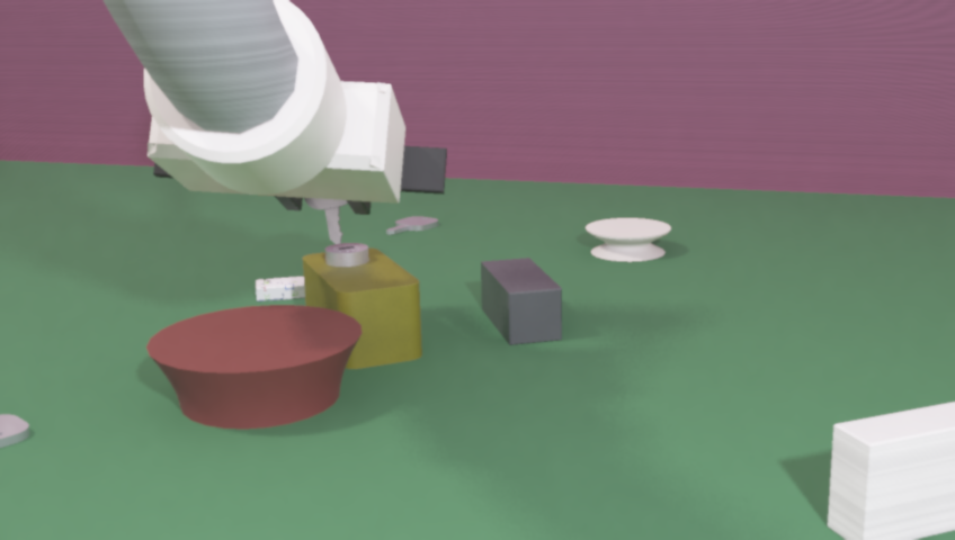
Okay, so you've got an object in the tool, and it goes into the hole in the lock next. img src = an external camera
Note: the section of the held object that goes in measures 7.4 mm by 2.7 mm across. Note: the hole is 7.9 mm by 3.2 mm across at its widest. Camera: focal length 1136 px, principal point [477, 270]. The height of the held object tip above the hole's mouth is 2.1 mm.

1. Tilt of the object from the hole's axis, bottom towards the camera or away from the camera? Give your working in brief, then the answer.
If it were straight, the object would be seen about 76° from end-on
It's seen about 95° from end-on
Its back end leans 95 - 76 = 19° away from the camera, so its bottom points towards the camera
So: Towards
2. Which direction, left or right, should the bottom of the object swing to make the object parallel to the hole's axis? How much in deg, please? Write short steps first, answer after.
Bottom at [338, 243]
20 mm back along its center line: [331, 204]
If it were straight, that would be at [336, 205]
The difference has a component of 4.5 px left
At about 2.01 px/mm, that's 4.5 / 2.01 = 2.2 mm
Its back end leans asin(2.2 / 20) = 6° that way, so its bottom points right
So: 6° left
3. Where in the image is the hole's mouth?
[346, 248]
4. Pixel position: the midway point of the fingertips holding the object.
[329, 201]
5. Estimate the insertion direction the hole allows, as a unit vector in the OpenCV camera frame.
[0.03, 0.96, 0.26]
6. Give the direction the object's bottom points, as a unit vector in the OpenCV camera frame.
[0.17, 0.98, -0.04]
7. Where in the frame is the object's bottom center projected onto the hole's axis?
[346, 244]
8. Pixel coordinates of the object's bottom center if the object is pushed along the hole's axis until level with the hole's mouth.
[338, 247]
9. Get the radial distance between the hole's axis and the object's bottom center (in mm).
4.0
